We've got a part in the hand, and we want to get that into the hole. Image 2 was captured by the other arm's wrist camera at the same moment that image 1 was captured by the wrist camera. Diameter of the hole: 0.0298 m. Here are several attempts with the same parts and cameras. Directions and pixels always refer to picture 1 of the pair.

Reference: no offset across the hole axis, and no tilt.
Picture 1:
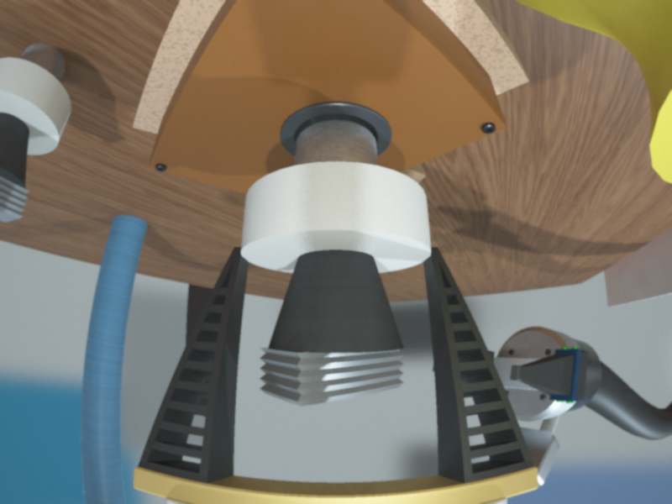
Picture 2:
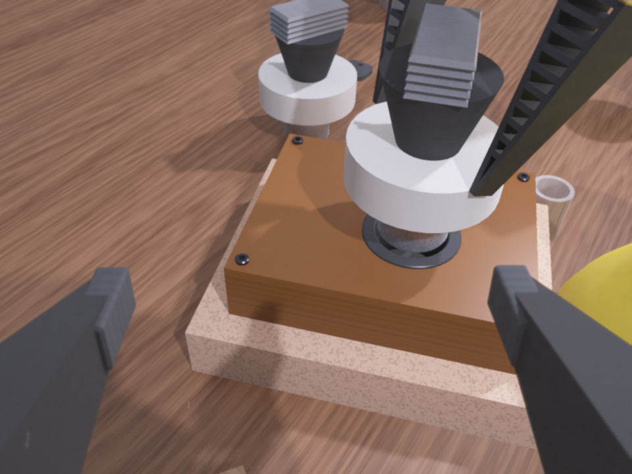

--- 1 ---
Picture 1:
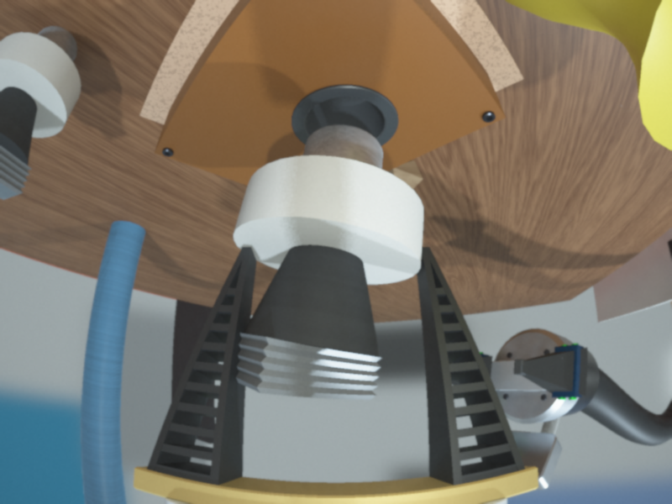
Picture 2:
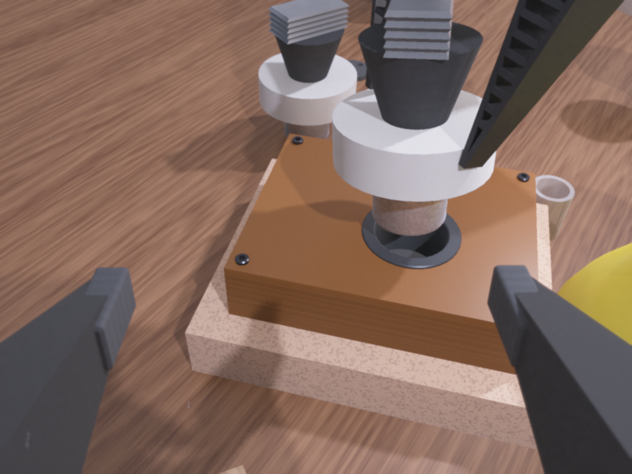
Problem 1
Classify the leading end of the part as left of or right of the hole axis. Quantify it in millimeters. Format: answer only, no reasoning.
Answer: left, 0.3 mm
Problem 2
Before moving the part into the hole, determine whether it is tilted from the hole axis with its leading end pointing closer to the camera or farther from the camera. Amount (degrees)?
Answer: farther, 1 degree
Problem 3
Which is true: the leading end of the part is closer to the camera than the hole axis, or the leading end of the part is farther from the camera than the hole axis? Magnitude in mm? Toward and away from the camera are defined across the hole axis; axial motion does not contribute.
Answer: farther, 2.8 mm
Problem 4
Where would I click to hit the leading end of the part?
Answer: (344, 149)
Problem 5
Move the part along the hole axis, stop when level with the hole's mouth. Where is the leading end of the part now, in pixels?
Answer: (344, 130)
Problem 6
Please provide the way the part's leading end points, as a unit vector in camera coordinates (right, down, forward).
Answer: [0.15, -0.93, 0.33]
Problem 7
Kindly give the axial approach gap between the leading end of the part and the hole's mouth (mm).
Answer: 9.1 mm

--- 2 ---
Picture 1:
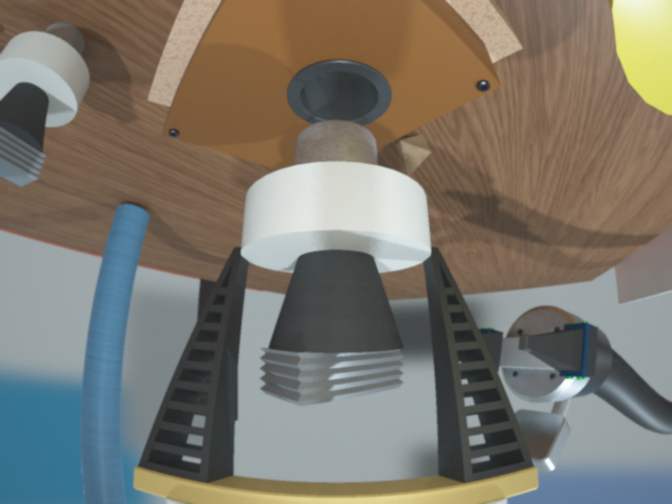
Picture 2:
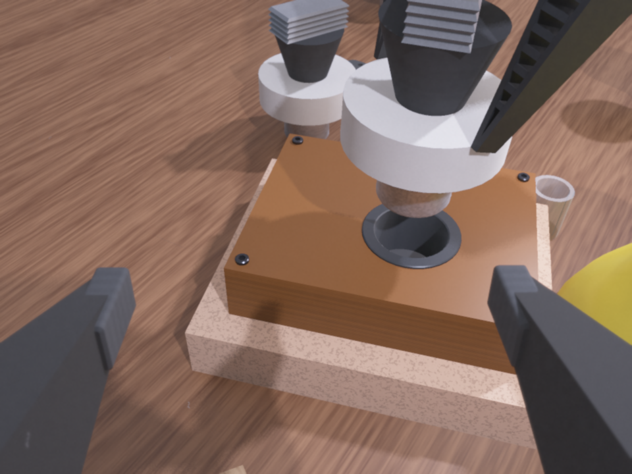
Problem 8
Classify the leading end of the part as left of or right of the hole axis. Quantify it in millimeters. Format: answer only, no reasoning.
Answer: left, 1.0 mm
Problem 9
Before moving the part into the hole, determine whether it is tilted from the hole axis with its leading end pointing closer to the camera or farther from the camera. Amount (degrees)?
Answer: 0 degrees
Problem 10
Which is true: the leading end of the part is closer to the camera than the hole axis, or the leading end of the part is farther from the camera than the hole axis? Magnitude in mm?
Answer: farther, 2.0 mm
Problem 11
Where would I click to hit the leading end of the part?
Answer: (335, 142)
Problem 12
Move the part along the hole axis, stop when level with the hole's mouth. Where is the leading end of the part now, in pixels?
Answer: (336, 102)
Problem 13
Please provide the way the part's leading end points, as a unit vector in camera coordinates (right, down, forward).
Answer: [0.00, -0.97, 0.24]
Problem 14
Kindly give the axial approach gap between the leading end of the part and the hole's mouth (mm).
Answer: 19.1 mm

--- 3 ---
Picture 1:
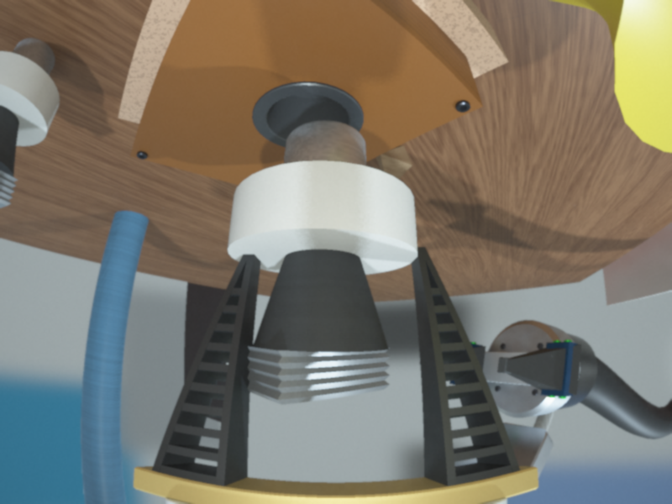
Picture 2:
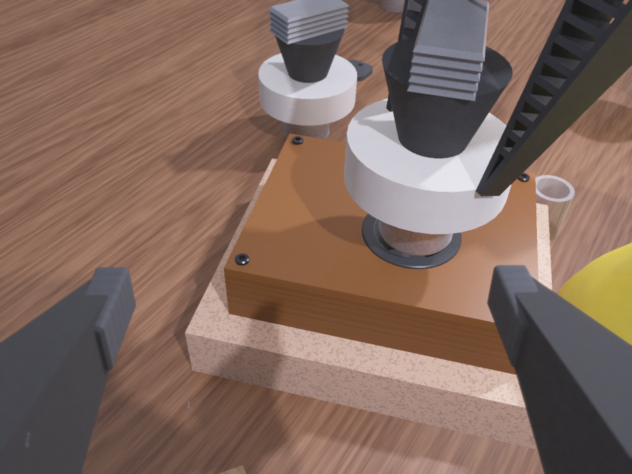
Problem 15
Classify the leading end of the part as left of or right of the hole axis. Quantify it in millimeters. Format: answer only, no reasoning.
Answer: right, 6.7 mm
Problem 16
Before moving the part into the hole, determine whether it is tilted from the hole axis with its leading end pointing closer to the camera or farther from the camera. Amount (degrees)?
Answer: farther, 1 degree
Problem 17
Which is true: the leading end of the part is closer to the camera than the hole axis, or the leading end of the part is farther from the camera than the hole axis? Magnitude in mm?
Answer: farther, 3.4 mm
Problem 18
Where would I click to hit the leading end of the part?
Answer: (325, 143)
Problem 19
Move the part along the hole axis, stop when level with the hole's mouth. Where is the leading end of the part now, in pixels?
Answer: (326, 128)
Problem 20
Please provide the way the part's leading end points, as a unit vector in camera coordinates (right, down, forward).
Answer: [0.01, -0.97, 0.26]
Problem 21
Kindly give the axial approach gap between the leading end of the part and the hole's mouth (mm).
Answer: 6.9 mm

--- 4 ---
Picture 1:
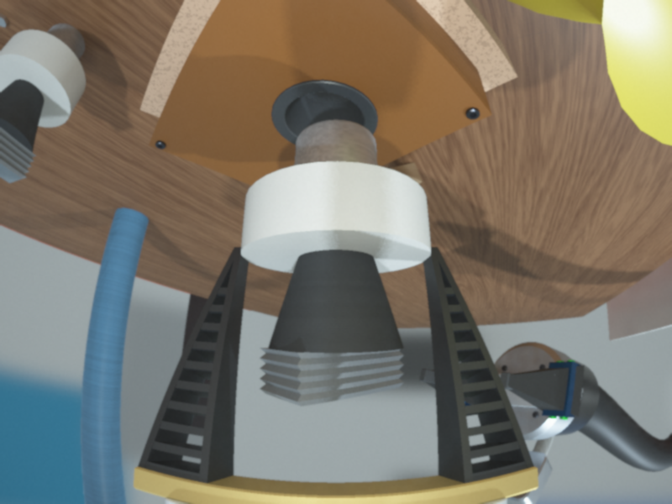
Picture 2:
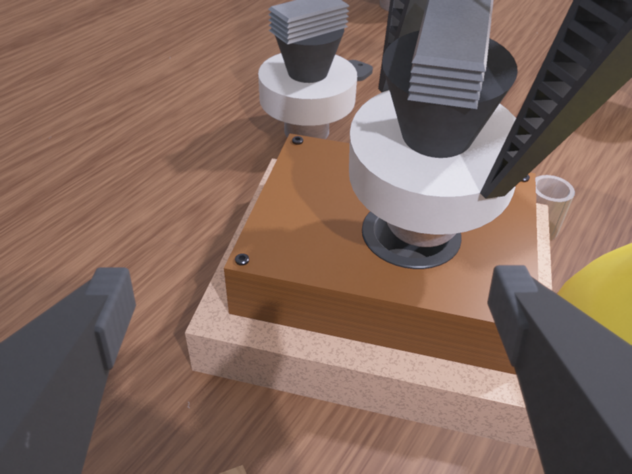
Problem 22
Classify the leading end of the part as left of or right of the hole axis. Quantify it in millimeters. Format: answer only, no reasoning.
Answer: right, 5.1 mm
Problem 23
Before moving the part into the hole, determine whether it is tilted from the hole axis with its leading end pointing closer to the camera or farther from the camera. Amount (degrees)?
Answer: closer, 4 degrees
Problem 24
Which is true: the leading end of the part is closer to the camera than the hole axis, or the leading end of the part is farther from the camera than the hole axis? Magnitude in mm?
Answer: closer, 0.4 mm
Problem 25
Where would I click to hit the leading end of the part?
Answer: (335, 142)
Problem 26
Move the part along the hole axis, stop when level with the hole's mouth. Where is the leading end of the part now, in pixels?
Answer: (337, 122)
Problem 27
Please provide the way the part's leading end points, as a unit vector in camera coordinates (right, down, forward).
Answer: [0.00, -0.97, 0.24]
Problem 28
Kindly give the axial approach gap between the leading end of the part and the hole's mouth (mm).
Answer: 10.0 mm

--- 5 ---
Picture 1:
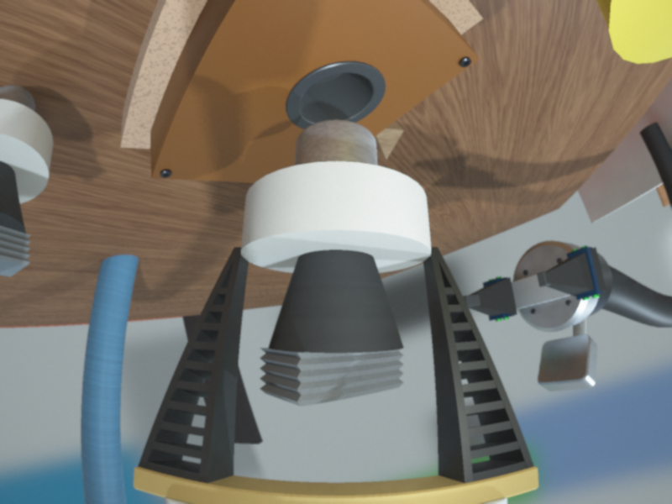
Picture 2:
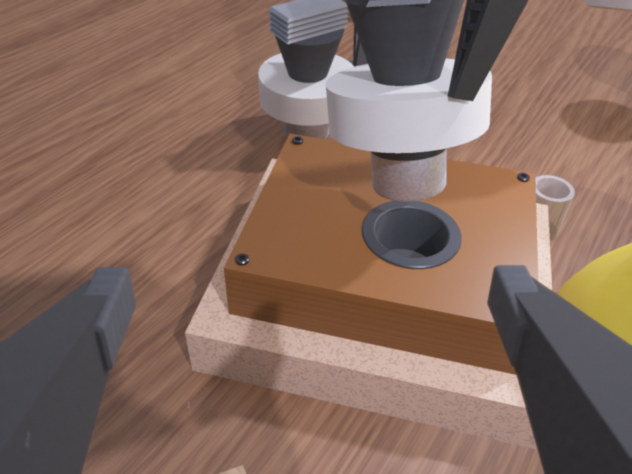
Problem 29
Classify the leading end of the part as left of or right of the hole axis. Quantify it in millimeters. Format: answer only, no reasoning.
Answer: left, 6.0 mm
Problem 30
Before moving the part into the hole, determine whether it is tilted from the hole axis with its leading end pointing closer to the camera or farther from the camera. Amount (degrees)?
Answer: farther, 5 degrees
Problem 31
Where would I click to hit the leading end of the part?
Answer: (335, 142)
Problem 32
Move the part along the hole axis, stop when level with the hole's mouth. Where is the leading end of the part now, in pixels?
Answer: (322, 104)
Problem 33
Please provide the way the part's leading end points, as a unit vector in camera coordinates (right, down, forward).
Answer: [0.00, -0.97, 0.24]
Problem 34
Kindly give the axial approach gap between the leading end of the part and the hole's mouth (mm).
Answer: 18.5 mm
